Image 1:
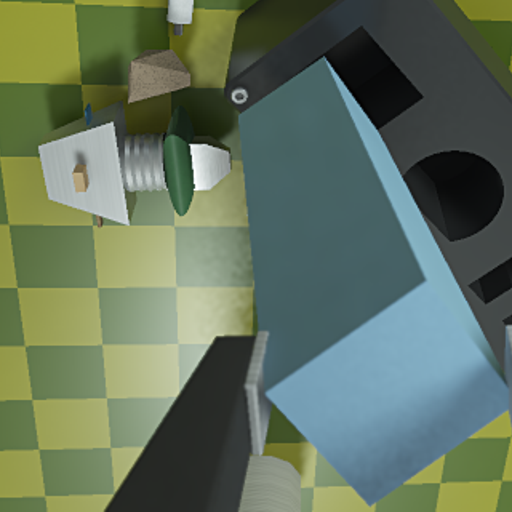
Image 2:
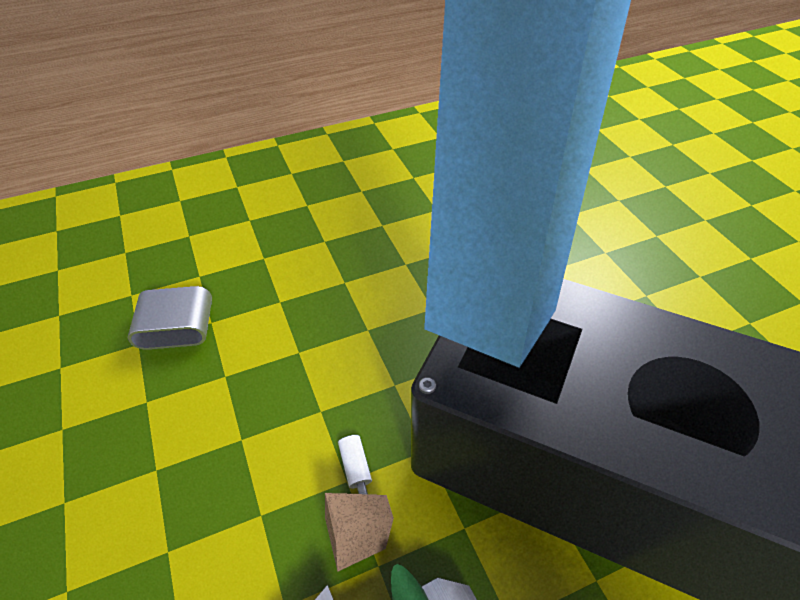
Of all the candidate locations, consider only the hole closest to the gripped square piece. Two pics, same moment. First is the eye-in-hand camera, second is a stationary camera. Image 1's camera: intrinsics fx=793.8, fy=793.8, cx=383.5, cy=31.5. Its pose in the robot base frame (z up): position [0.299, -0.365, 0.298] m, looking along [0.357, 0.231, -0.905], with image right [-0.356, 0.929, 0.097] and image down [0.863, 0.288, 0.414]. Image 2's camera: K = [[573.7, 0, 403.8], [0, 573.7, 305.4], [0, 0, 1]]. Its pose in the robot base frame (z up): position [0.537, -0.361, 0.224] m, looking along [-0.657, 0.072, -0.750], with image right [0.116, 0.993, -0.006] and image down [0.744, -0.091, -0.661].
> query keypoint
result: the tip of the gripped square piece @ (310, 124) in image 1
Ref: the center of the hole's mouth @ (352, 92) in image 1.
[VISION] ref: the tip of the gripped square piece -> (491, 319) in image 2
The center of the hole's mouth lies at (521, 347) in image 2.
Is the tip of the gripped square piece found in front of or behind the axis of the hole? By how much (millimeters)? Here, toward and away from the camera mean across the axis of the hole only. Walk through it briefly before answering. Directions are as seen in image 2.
Image 2: leading end at (491, 319), hole at (521, 347)
Image 1: leading end at (310, 124), hole at (352, 92)
Let g be the gap along the axis, d the offset away from image 2's camera, and s the offset to the right in image 2
s ≈ -11.7 mm
In image 2 it looks 6.5 mm out along the axis: 0.62 g + 0.78 d + 0.03 s = 6.5
In image 1 it looks 8.4 mm out along the axis: 0.49 g - 0.58 d + 0.66 s = 8.4
Solving: g = 22.3 mm, d = -8.9 mm
So: In front, 8.9 mm

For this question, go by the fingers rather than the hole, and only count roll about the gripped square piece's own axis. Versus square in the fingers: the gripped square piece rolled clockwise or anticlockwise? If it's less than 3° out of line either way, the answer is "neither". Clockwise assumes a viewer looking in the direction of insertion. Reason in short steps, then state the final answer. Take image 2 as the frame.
Across its leading end, its midline runs from (447, 303) to (538, 337)
Square in the fingers, that would run from (464, 292) to (522, 349)
So it's rolled about 31° anticlockwise
So: Anticlockwise

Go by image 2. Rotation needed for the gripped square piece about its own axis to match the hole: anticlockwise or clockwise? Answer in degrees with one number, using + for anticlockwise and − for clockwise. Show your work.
Across its leading end, its midline runs from (447, 303) to (538, 337)
Matched to the hole, that would run from (445, 305) to (540, 334)
So it's rolled about 6° clockwise
So: 6

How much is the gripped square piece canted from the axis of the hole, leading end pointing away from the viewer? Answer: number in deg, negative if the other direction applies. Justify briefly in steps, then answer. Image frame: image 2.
If it were straight, the gripped square piece would be seen about 41° from end-on
It's seen about 51° from end-on
Its back end leans 51 - 41 = 10° away from the viewer, so its leading end points toward the viewer
So: -10
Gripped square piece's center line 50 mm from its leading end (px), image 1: (333, 198)
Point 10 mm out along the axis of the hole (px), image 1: (354, 106)
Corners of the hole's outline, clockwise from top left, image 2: (491, 298), (582, 328), (557, 404), (457, 367)
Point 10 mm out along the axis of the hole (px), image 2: (526, 330)
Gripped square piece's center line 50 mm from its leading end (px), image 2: (514, 176)
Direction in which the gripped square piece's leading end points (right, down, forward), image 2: [-0.03, 0.79, 0.62]
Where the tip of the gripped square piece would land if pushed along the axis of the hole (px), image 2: (484, 360)
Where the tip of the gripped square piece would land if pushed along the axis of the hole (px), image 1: (309, 90)
